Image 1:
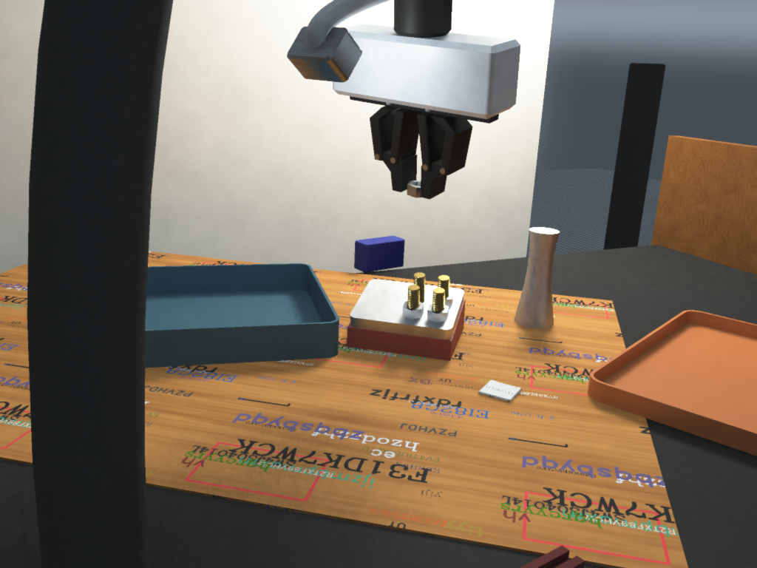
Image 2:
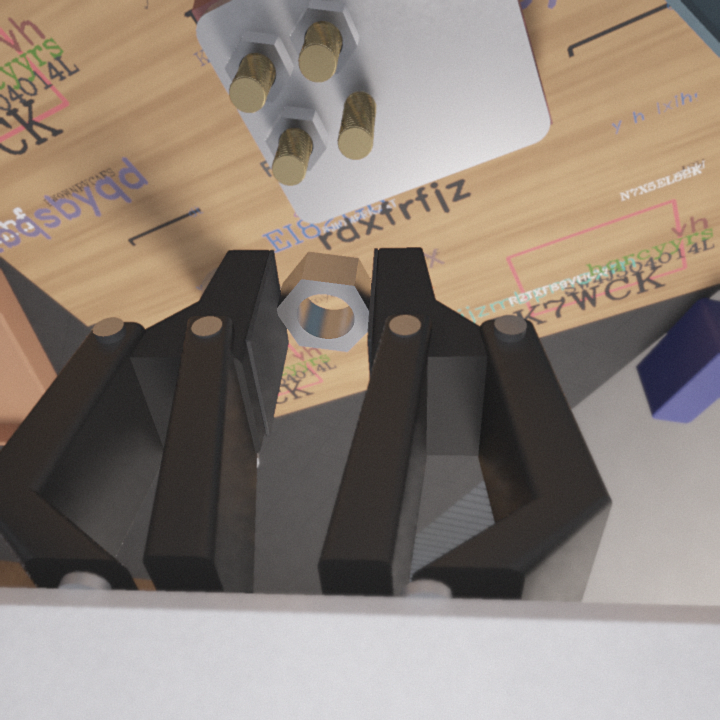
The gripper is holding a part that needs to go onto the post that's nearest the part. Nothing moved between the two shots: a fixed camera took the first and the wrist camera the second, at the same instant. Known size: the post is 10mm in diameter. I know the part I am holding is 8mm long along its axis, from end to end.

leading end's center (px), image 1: x=417, y=194
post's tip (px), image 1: x=419, y=274
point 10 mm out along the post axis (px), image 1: x=419, y=264
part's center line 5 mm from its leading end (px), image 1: x=418, y=188
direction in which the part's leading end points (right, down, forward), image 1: [-0.05, 0.89, 0.46]
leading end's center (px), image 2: x=331, y=288
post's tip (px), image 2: x=355, y=144
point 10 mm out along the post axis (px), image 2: x=352, y=161
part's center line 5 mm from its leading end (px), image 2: x=327, y=304
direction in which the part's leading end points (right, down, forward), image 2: [0.09, -0.70, 0.71]
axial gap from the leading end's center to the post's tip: 73 mm
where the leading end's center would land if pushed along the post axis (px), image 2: x=355, y=125
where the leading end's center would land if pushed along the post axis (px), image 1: x=415, y=277

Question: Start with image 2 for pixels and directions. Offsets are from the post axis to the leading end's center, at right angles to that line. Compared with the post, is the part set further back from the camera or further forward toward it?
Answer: Further forward

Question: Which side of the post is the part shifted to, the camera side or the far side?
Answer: The camera side, 5 mm.

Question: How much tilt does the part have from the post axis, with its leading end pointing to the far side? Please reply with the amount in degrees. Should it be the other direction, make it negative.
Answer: -2

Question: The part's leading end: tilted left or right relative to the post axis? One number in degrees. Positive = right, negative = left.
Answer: 2
